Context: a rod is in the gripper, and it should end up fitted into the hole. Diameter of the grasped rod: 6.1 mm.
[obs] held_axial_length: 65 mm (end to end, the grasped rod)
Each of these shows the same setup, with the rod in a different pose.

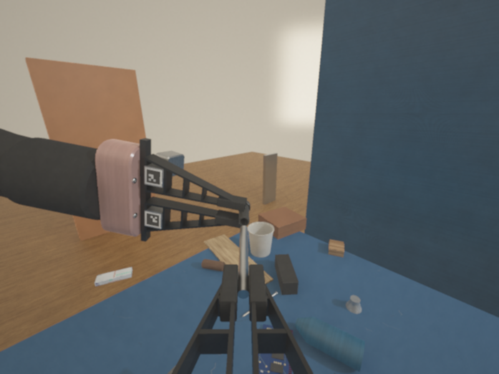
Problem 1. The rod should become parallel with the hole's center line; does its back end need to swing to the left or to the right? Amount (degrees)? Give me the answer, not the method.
0°
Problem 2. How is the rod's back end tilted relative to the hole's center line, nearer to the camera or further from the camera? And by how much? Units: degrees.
0°
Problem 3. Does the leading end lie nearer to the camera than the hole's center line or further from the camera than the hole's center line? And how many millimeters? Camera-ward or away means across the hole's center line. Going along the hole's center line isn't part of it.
0.1 mm nearer

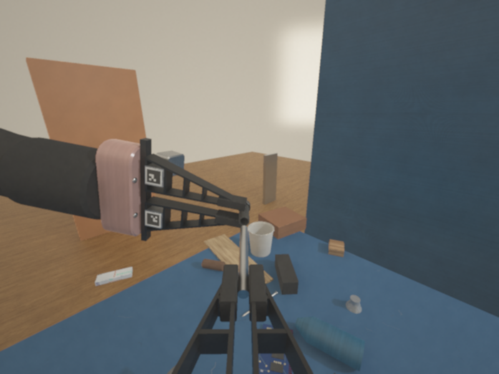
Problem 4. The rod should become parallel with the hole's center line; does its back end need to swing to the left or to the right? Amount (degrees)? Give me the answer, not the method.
0°
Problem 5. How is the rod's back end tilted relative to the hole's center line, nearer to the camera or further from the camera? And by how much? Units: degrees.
0°
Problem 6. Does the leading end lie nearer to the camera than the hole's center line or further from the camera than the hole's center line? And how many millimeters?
0.0 mm

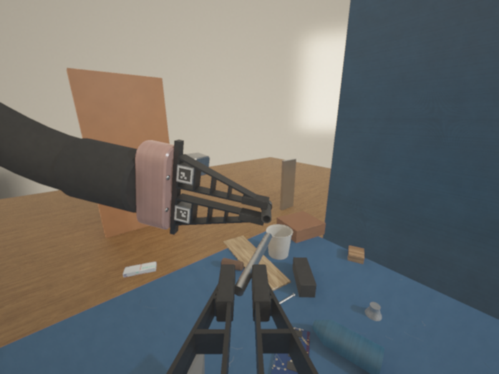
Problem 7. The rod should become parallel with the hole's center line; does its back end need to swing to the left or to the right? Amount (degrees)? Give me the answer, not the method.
15° right
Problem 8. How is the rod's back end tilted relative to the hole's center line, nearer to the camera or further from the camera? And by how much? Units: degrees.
5° nearer
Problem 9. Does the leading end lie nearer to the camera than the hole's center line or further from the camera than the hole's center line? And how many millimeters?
2.4 mm further

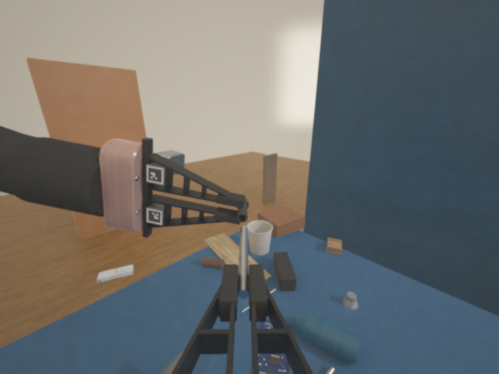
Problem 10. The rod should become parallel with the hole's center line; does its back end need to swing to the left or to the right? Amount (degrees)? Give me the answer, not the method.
0°
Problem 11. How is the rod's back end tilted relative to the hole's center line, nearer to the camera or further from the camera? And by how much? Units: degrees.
0°
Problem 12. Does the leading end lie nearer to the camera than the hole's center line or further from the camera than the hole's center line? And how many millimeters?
0.7 mm nearer

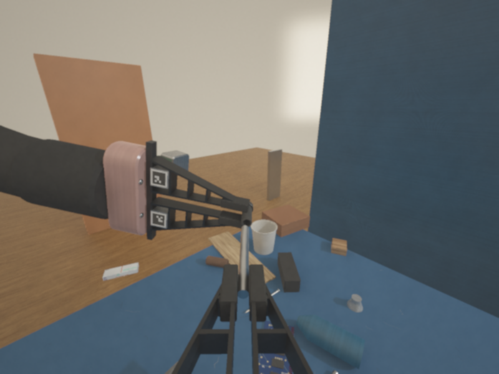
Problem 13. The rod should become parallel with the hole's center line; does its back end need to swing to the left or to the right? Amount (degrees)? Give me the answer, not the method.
0°
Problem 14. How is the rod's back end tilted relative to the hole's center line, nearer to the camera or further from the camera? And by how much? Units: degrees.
1° nearer
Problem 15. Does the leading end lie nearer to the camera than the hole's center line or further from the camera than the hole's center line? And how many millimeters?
3.6 mm nearer

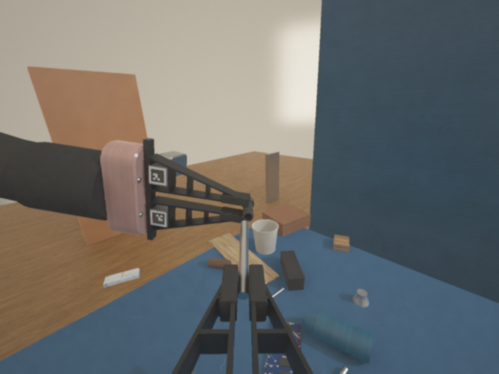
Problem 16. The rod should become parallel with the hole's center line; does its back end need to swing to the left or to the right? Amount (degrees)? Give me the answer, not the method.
1° right
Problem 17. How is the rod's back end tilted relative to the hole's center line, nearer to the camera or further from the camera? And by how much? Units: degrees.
5° further
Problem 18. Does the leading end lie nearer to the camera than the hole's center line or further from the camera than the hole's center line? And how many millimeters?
2.0 mm nearer
